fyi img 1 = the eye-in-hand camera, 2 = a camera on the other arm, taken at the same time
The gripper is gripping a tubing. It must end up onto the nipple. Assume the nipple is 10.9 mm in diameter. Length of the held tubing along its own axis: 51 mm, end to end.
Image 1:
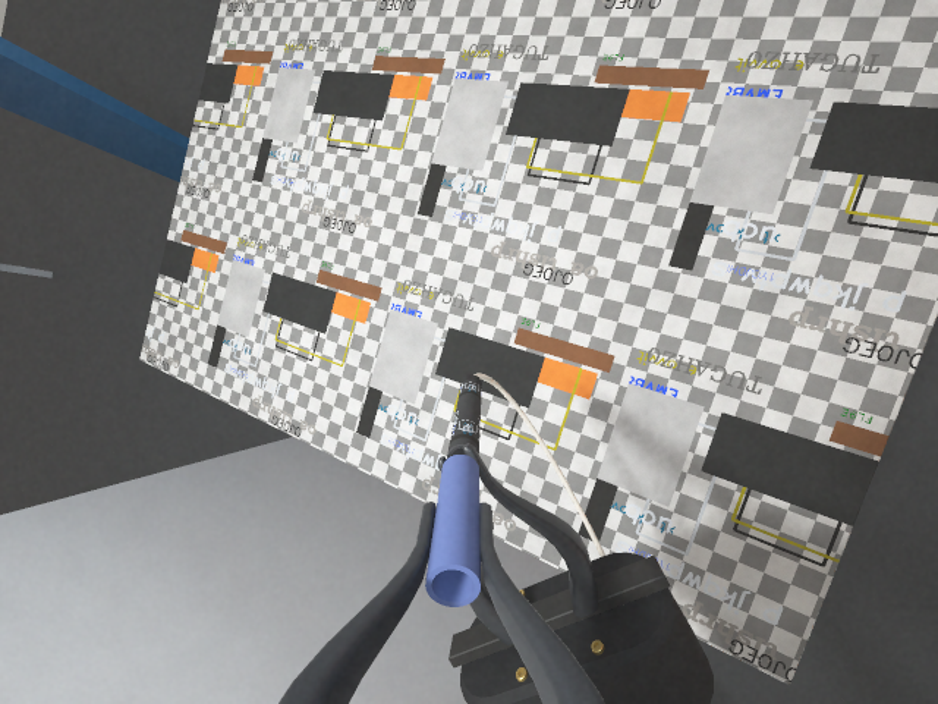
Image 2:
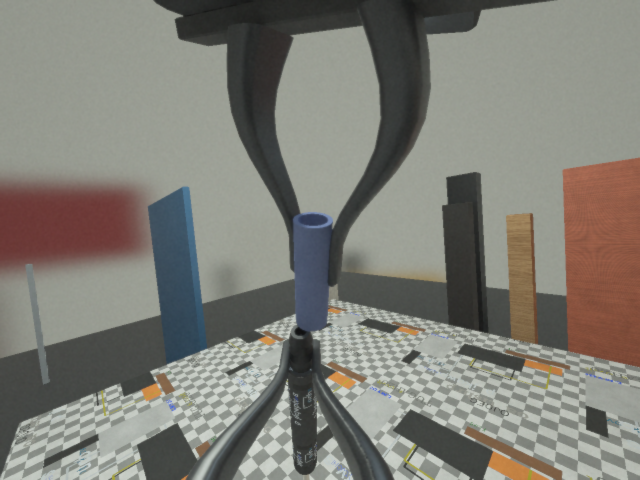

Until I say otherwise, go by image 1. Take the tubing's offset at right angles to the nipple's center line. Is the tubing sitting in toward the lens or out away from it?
in
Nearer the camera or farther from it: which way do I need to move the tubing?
Farther from it.
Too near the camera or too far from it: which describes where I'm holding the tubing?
Too near the camera.
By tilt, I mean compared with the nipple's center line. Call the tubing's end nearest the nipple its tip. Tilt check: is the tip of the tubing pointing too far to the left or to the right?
left
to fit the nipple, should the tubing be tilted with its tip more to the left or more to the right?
right
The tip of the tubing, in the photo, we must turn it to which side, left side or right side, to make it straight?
right
